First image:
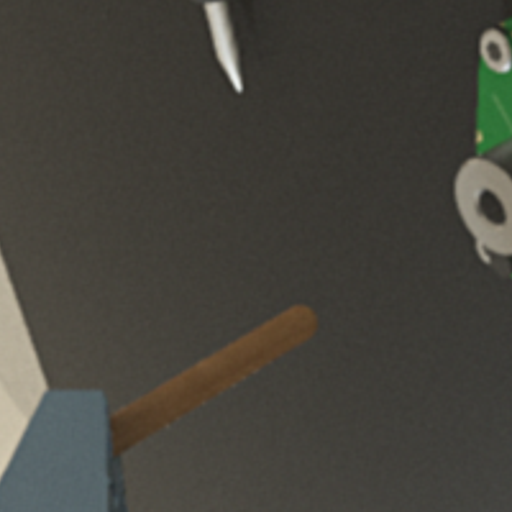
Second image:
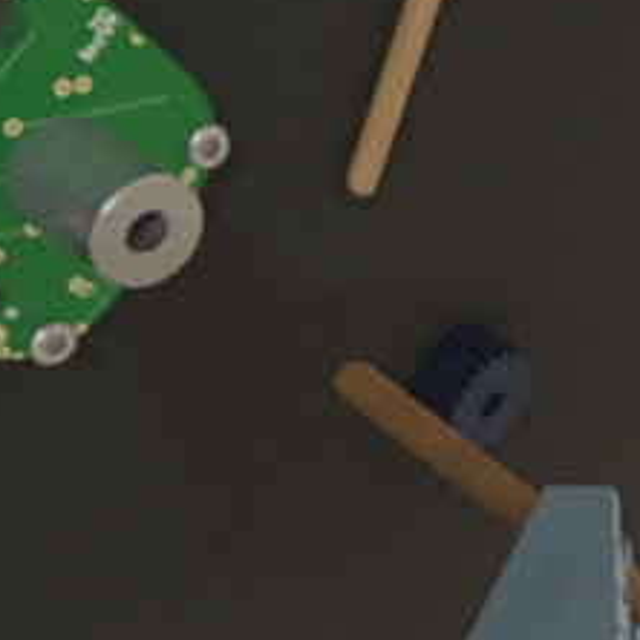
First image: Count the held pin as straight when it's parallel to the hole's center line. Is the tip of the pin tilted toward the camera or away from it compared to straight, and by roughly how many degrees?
Away from the camera, 3.1°
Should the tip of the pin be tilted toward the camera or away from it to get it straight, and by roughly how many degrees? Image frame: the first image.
Toward the camera, 3.1°
